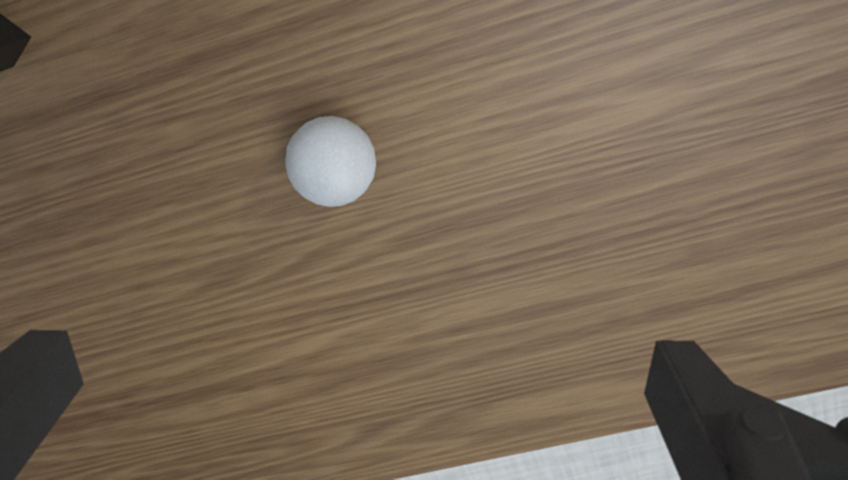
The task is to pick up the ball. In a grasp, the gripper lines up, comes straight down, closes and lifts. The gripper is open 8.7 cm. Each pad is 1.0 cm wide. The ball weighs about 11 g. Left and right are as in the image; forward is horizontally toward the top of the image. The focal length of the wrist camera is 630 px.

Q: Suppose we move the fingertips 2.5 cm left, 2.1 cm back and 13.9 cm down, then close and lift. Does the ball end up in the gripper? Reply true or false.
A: true

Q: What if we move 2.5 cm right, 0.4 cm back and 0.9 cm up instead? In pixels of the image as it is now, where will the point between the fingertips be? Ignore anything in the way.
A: (532, 430)
